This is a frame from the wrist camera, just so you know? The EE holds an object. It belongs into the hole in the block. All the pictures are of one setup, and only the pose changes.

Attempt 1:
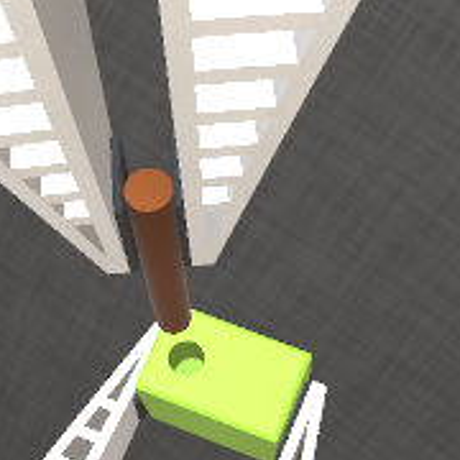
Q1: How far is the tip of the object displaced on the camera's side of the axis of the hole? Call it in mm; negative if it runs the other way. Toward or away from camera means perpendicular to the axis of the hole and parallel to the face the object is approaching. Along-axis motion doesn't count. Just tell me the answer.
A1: -0.1
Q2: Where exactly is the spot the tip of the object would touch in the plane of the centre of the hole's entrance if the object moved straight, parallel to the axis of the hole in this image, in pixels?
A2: [187, 357]
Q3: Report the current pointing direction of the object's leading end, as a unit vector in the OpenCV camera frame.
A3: [-0.02, 0.31, 0.95]
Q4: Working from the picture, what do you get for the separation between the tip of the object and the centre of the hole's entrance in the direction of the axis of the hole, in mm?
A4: 23.2

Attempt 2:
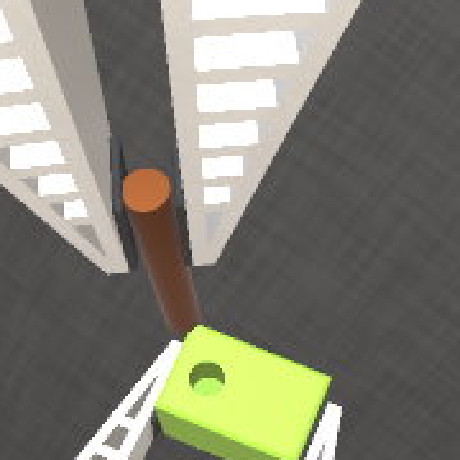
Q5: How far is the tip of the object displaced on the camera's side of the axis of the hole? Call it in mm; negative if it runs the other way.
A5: -4.2
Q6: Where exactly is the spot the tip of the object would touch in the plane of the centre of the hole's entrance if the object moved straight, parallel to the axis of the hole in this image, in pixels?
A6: [190, 360]
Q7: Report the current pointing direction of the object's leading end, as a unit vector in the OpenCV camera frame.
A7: [0.02, 0.31, 0.95]
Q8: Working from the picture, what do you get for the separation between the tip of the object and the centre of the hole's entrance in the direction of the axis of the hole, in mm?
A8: 25.5

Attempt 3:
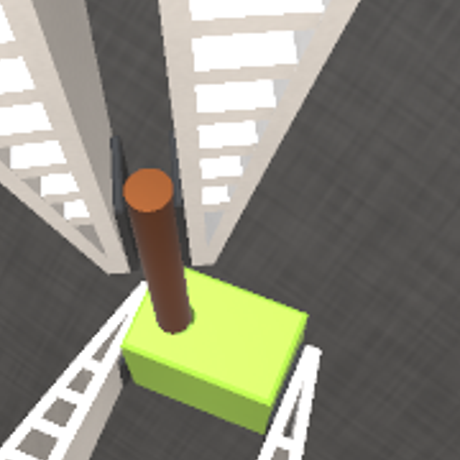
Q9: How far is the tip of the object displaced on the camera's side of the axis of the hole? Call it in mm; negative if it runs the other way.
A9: 4.6
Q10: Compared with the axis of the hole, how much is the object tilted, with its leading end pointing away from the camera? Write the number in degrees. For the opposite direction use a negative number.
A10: 0
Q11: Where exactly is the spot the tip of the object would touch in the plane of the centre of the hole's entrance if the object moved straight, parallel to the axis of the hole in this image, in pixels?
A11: [178, 340]
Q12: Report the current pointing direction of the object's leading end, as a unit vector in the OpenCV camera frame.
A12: [-0.02, 0.31, 0.95]
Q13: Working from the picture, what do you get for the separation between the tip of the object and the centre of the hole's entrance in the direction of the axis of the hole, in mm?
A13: 12.3

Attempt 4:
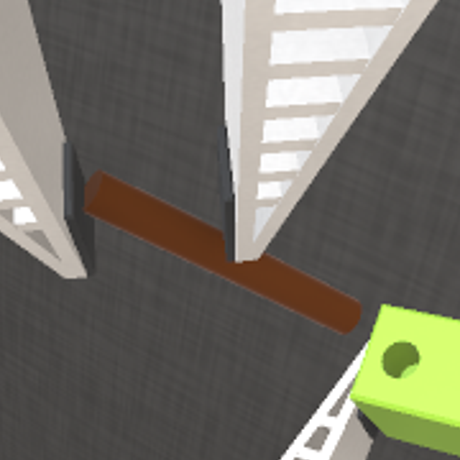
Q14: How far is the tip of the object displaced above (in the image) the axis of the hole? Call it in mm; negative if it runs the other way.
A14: -1.6
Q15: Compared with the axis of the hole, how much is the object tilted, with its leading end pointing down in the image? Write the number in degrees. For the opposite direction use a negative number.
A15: 6
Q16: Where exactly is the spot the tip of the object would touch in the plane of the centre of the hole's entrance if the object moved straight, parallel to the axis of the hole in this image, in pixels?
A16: [391, 369]
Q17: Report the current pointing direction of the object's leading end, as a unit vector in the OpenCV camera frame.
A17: [0.78, 0.35, 0.52]
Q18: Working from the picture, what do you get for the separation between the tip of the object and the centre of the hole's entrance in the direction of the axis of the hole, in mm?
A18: 24.1

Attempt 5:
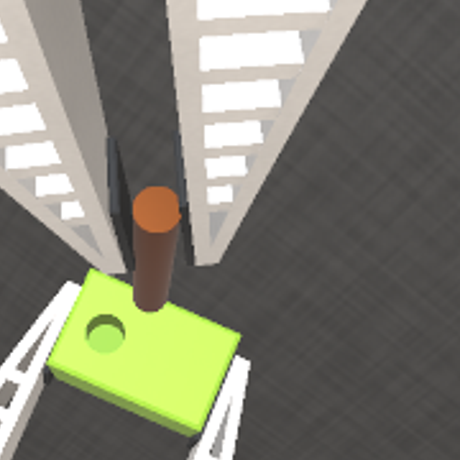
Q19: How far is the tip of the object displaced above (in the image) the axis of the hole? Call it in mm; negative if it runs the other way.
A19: 5.8
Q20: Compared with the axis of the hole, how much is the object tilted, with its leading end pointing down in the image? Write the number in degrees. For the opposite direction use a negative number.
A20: 2
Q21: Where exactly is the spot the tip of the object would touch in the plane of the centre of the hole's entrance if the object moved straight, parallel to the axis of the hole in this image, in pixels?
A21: [148, 303]
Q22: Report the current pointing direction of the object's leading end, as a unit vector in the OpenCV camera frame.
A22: [-0.14, 0.18, 0.97]
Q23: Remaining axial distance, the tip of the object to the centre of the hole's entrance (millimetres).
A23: Can't tell exactly from nearly end-on: probably 0 to 16 mm. A side view would help.

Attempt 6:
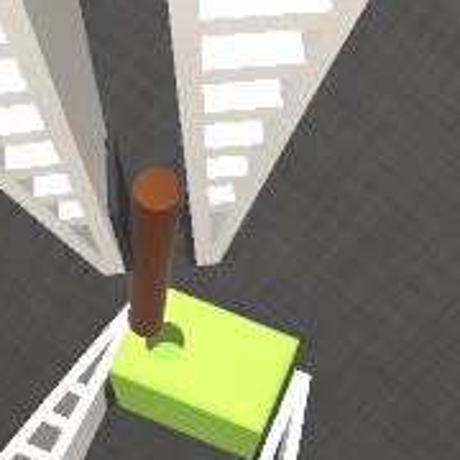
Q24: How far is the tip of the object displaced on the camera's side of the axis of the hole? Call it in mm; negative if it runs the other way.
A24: -0.5
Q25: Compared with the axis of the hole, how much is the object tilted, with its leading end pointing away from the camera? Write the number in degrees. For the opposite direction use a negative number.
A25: 0
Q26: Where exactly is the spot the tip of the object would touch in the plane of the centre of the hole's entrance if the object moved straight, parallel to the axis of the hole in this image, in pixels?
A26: [148, 340]
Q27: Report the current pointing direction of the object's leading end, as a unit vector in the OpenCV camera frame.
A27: [-0.15, 0.33, 0.93]
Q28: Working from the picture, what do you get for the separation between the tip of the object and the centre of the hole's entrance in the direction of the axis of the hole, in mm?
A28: 10.3

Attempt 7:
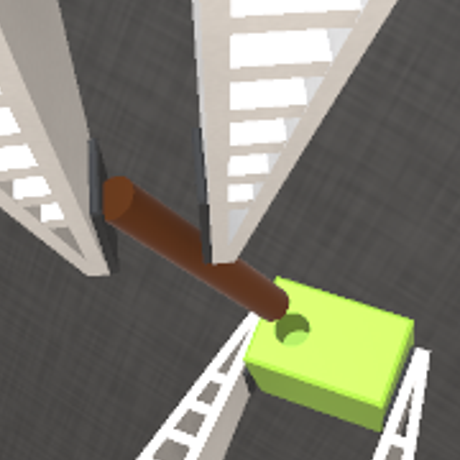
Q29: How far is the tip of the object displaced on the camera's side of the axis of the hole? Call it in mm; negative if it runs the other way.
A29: 5.3
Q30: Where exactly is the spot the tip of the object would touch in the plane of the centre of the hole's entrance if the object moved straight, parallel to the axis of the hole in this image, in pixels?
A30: [294, 355]
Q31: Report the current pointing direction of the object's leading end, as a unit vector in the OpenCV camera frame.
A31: [0.45, 0.25, 0.86]
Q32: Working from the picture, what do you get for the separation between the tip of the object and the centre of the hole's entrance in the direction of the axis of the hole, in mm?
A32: 30.3

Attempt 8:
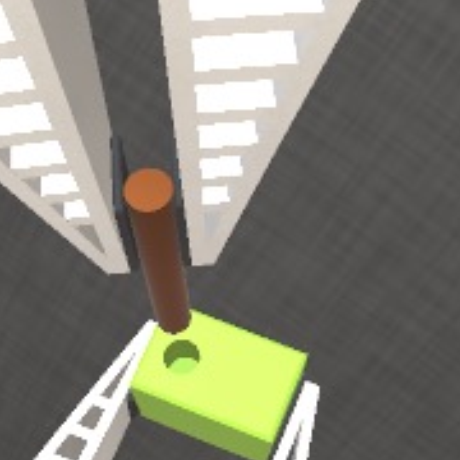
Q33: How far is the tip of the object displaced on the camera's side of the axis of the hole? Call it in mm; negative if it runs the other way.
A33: 0.0
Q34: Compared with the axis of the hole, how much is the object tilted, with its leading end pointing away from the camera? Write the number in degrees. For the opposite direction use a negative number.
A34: 0
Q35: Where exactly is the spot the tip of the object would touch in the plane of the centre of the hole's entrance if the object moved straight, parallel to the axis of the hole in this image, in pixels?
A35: [181, 356]
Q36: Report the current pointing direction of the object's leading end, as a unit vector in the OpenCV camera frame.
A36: [-0.02, 0.31, 0.95]
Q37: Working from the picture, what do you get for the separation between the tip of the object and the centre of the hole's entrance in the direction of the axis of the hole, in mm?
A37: 22.7
